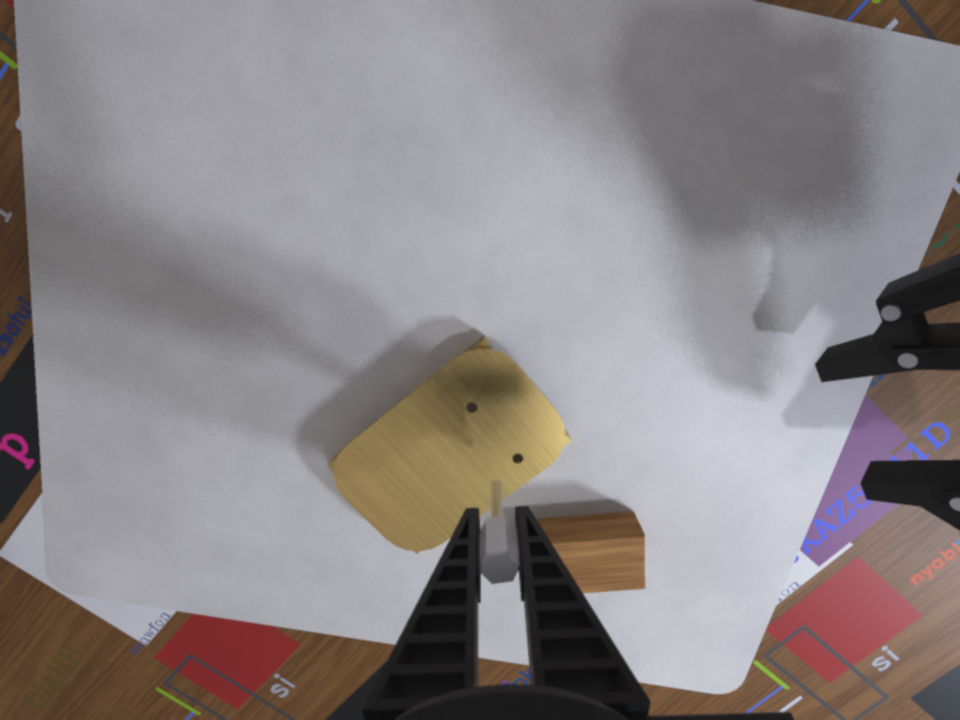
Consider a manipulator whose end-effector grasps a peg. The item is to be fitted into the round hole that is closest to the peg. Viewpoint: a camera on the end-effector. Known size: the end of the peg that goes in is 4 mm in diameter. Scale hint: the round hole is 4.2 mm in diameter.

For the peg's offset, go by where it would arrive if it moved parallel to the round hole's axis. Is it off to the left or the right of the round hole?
left
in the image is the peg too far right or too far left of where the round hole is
too far left
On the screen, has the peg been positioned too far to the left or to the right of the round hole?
It has been positioned too far to the left.
